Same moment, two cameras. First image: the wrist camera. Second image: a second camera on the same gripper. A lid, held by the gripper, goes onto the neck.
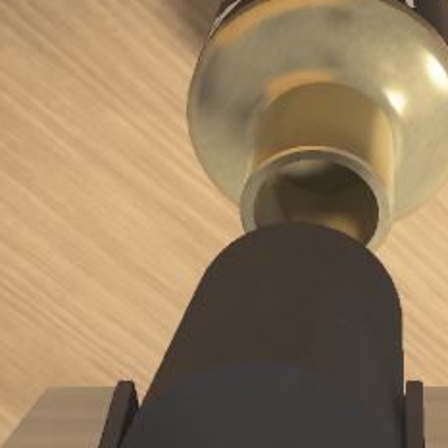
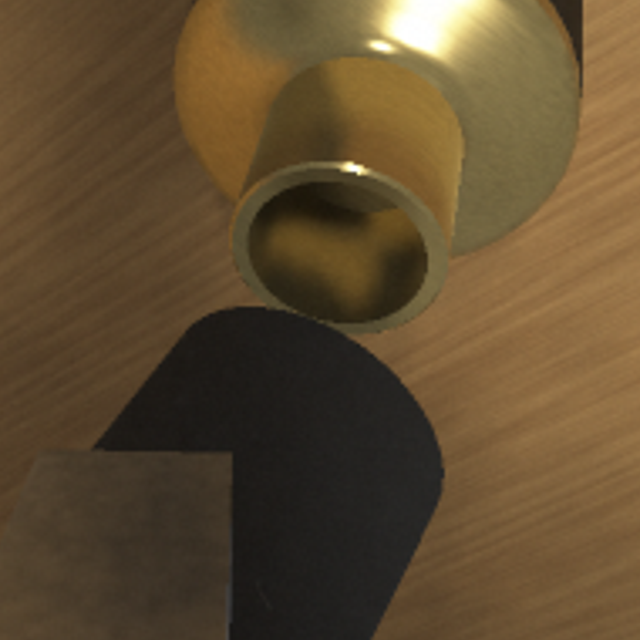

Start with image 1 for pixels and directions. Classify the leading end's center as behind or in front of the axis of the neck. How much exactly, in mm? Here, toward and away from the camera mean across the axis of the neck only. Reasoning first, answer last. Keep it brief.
Image 1: leading end at (297, 322), neck at (316, 213)
Image 2: leading end at (303, 426), neck at (336, 254)
Let g be the gap along the axis, d the offset away from image 1's camera, and s the offset to the right in image 1
s ≈ -0.6 mm
In image 1 it looks 11.8 mm out along the axis: 0.58 g + 0.82 d = 11.8
In image 2 it looks 0.6 mm across the axis (right is positive): 1.0 d = 0.6
Solving: g = 19.5 mm, d = 0.6 mm
Final answer: behind, 0.6 mm
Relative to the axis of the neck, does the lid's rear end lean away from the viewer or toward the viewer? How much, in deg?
toward, 16 deg
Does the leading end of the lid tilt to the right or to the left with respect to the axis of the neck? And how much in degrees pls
right, 2 deg
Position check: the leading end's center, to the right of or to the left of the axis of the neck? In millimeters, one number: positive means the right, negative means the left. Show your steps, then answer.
Leading end at (297, 322), neck at (316, 213)
Gap along the axis ≈ 19.6 mm
Pushed straight on, it lands at (310, 217)
Its miss has a component of 4.7 px to the left
Scale that way ≈ 7.8 px/mm
Offset = 4.7 / 7.8 = 0.6 mm
Final answer: -0.6
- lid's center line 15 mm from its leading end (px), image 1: (281, 393)
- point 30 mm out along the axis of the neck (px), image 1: (294, 390)
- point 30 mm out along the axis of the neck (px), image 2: (270, 530)
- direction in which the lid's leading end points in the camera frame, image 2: [0.43, -0.47, 0.77]
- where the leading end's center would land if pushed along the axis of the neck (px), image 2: (341, 261)
